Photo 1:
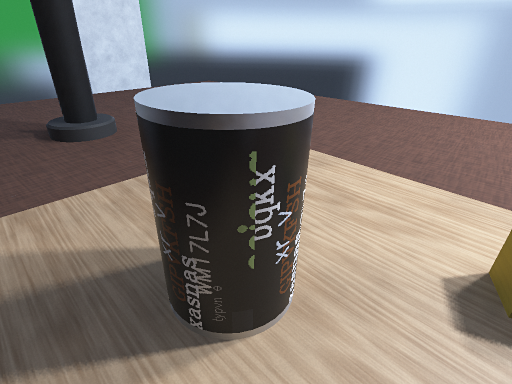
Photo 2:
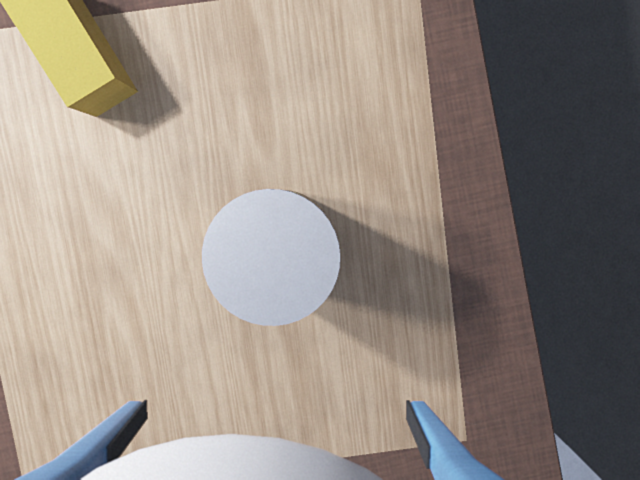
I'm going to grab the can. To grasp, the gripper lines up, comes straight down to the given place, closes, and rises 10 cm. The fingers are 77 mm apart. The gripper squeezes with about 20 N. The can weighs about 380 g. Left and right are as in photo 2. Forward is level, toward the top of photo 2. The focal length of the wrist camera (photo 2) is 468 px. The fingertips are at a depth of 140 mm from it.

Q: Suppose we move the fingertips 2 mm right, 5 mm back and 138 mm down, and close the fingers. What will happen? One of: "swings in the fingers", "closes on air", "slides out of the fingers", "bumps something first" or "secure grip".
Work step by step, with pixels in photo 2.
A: Open fingertips: (232, 310) and (362, 310)
Their height above the table: 87 mm
Way in: clear.
The fingers overlap it by 23 mm from their tips.
They meet a corner or a slope.
That's too steep for friction to hold.
Answer: slides out of the fingers
